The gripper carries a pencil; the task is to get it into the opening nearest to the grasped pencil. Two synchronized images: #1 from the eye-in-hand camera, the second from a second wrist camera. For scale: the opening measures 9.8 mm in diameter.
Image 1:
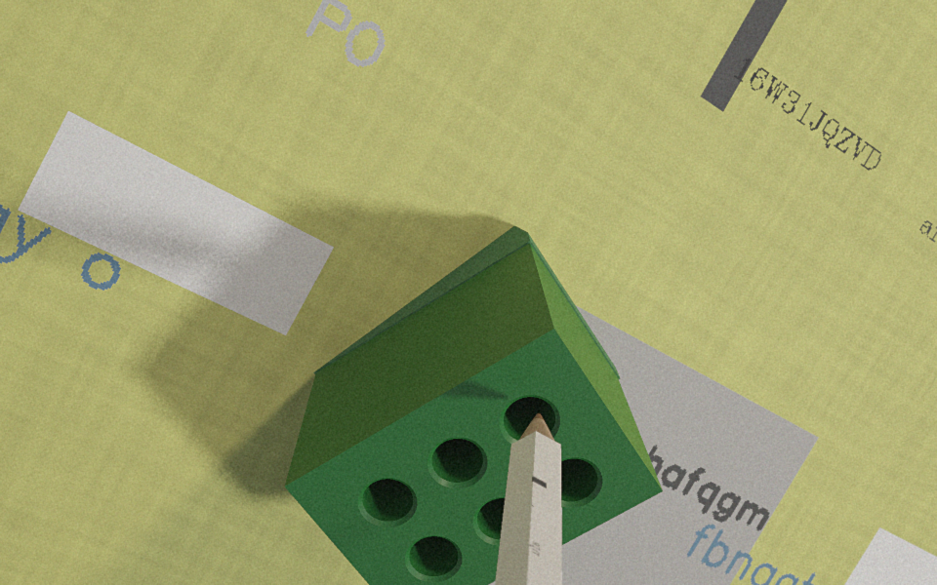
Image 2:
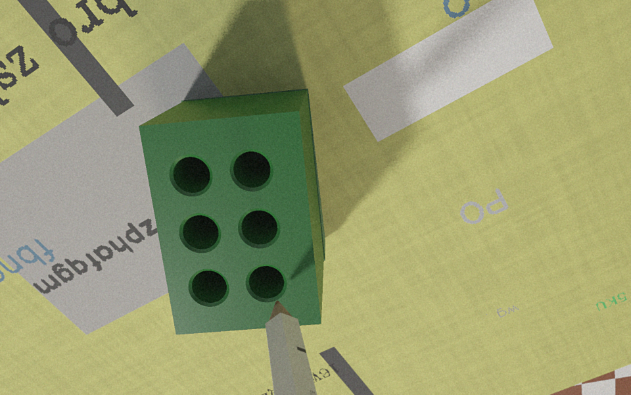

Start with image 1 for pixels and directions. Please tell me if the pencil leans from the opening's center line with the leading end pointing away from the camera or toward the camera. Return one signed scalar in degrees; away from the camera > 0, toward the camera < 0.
+8

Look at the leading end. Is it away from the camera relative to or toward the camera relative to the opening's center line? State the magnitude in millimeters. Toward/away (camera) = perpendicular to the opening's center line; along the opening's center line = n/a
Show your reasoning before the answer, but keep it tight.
Image 1: leading end at (538, 415), opening at (529, 422)
Image 2: leading end at (277, 302), opening at (266, 283)
Let g be the gap along the axis, d the offset away from image 1's camera, and s the offset to the right in image 1
s ≈ 1.8 mm
In image 1 it looks -0.8 mm out along the axis: 0.51 g + 0.86 d - 0.01 s = -0.8
In image 2 it looks 4.1 mm across the axis (right is positive): -1.0 d - 0.03 s = 4.1
Solving: g = 5.5 mm, d = -4.2 mm
Answer: Toward, 4.2 mm

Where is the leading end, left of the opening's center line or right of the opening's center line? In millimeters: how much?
Right, 1.8 mm
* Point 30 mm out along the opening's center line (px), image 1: (547, 519)
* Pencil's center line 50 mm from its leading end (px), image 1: (530, 571)
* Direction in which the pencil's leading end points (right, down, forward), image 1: [0.10, -0.26, 0.96]
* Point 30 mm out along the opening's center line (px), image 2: (252, 338)
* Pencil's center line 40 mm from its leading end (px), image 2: (291, 378)
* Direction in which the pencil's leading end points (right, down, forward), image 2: [-0.13, -0.22, 0.97]
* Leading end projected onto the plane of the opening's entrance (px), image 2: (279, 293)
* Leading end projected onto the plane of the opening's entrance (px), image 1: (535, 401)
